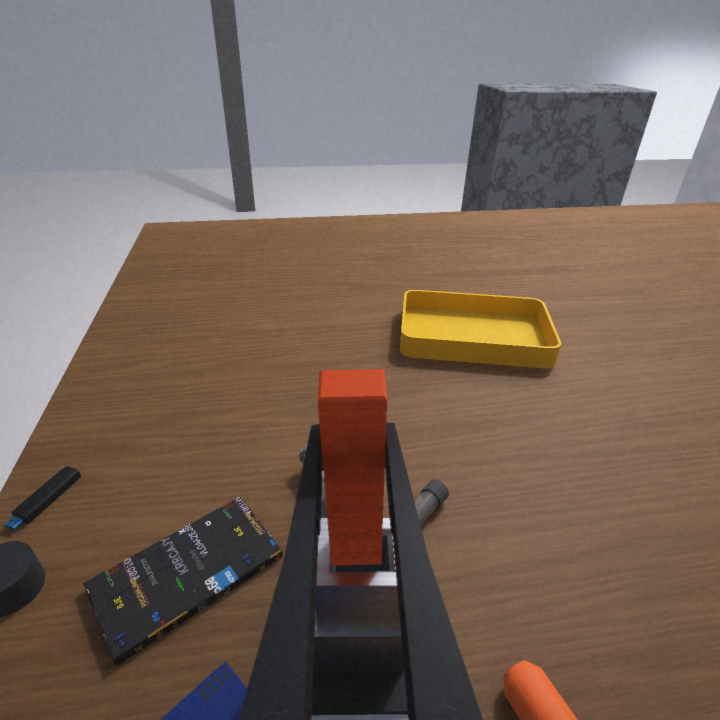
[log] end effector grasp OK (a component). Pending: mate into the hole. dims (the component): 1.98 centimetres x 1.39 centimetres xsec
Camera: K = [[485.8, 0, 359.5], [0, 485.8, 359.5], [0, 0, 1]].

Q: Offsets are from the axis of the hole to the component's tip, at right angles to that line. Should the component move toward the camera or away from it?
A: away
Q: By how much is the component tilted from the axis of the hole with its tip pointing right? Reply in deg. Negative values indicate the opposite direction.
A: 2
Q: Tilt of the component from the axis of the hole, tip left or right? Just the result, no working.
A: Right
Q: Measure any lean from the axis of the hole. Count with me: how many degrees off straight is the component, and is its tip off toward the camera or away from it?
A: 3 degrees, away from the camera.
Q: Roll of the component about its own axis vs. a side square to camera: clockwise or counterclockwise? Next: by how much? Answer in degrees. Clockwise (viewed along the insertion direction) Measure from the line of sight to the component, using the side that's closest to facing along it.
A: 0 deg
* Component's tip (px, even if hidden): (355, 550)
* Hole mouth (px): (361, 549)
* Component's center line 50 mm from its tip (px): (354, 469)
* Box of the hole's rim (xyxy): [334, 532, 390, 568]
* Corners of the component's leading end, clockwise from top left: (333, 537), (377, 535), (378, 563), (333, 564)
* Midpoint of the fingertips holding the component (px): (353, 429)
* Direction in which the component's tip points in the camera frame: [0.01, 0.79, 0.61]
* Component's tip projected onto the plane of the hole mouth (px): (355, 551)
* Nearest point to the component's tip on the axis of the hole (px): (361, 548)
